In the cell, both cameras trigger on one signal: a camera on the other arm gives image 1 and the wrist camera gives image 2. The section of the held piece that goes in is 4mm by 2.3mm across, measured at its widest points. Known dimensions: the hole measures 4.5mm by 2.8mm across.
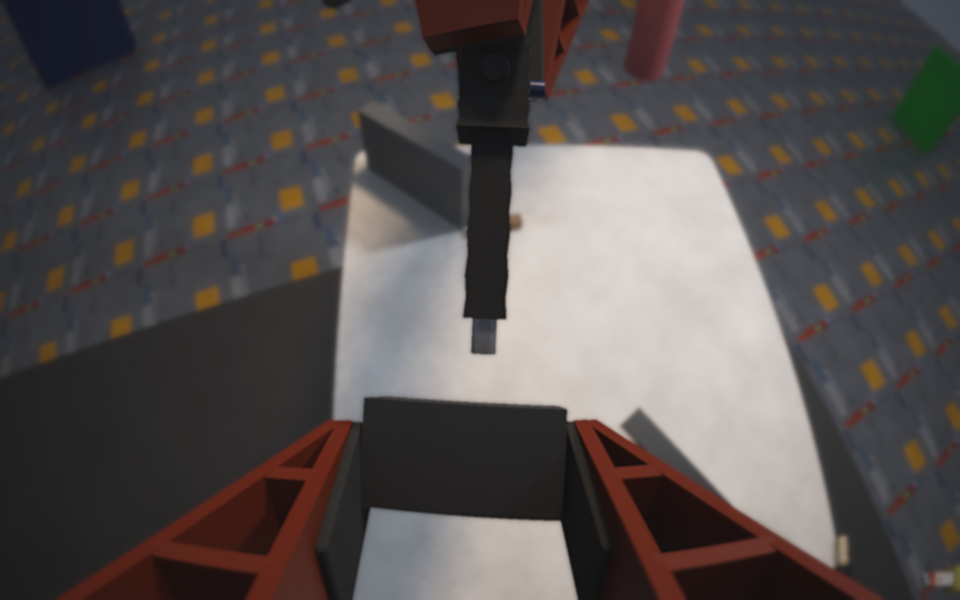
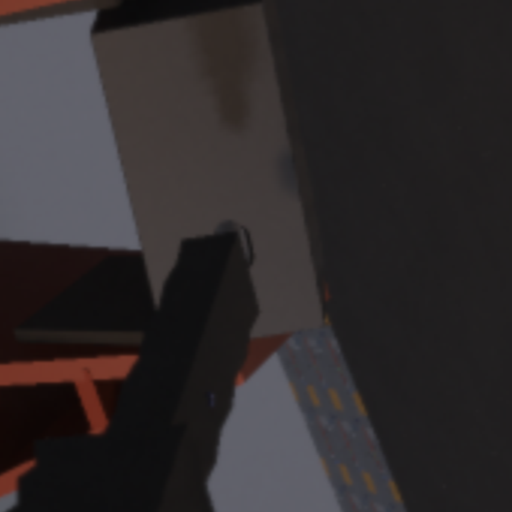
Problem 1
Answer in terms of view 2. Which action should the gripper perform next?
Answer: Tilt the held piece's tail end 7 degrees right, pivoting on its tip. Roll it 3 degrees clockwise, as seen from its tail end. Move the held piece 4.0 mm farther from the camera. Then guide it straight in.
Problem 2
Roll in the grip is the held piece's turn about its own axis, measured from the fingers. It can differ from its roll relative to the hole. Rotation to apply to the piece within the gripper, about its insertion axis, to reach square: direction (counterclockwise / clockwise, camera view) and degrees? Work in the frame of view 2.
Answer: clockwise, 18°
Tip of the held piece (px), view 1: [483, 354]
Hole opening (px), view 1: [506, 404]
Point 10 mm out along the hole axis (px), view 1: [509, 338]
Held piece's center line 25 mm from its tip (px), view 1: [490, 194]
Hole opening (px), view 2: [234, 248]
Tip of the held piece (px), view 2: [232, 242]
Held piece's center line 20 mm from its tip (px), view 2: [185, 379]
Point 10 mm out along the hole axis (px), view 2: [230, 304]
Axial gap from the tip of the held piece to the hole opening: 7.5 mm
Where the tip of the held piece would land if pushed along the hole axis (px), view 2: [235, 202]
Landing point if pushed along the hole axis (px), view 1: [480, 402]
